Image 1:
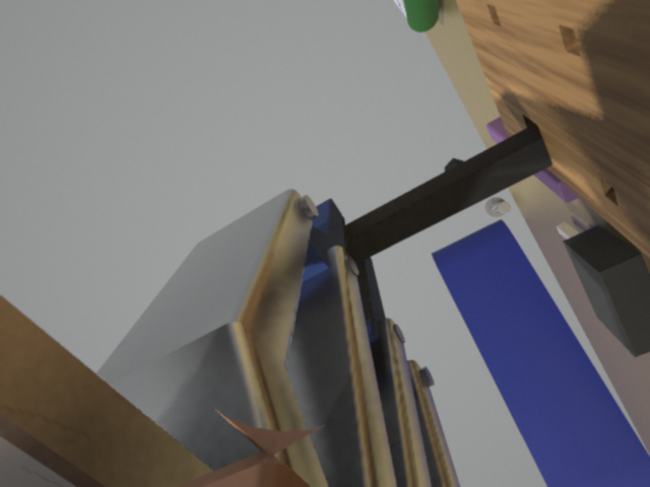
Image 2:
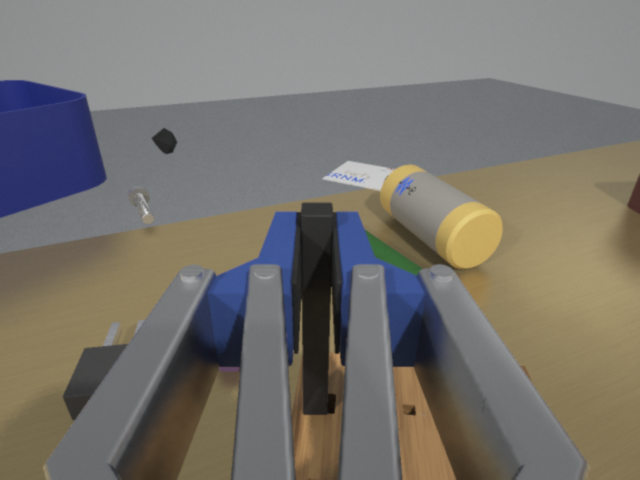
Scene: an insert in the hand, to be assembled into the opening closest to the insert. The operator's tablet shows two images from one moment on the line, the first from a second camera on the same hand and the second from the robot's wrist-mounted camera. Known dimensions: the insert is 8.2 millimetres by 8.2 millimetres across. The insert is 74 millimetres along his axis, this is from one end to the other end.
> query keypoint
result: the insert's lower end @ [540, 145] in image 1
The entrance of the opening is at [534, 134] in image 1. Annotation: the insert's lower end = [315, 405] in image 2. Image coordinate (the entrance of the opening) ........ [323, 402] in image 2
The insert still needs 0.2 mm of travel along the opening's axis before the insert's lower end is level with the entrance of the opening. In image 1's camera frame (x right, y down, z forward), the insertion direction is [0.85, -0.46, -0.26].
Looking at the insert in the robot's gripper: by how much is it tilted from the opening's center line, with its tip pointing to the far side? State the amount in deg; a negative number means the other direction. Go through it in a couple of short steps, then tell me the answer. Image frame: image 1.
If it were straight, the insert would be seen about 76° from end-on
It's seen about 76° from end-on
Its tail end leans 76 - 76 = 0°
Answer: 0

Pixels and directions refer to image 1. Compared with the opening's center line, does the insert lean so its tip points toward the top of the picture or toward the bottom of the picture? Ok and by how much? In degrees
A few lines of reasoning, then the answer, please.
Tip at [540, 145]
30 mm back along its center line: [423, 206]
If it were straight, that would be at [423, 207]
The difference has a component of 0.8 px toward the top of the picture
At about 3.97 px/mm, that's 0.8 / 3.97 = 0.2 mm
Its tail end leans asin(0.2 / 30) = 0° that way
Answer: 0°

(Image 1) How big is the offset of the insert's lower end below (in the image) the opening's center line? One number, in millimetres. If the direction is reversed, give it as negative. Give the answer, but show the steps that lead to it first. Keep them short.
Tip at [540, 145], opening at [534, 134]
Gap along the axis ≈ 0.2 mm
Pushed straight in, it lands at [540, 145]
Its miss has a component of 12.8 px toward the bottom of the picture
Scale that way ≈ 4.27 px/mm
Offset = 12.8 / 4.27 = 3.0 mm
Answer: 3.0

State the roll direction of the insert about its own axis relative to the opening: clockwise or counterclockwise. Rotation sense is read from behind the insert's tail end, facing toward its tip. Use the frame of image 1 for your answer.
counterclockwise
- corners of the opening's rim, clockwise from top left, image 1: [521, 113], [538, 125], [548, 155], [531, 142]
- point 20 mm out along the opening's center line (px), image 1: [455, 176]
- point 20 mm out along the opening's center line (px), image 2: [323, 360]
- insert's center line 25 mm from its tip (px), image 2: [315, 350]
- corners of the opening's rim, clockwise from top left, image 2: [312, 392], [336, 394], [334, 414], [309, 412]
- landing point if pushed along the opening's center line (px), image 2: [315, 405]
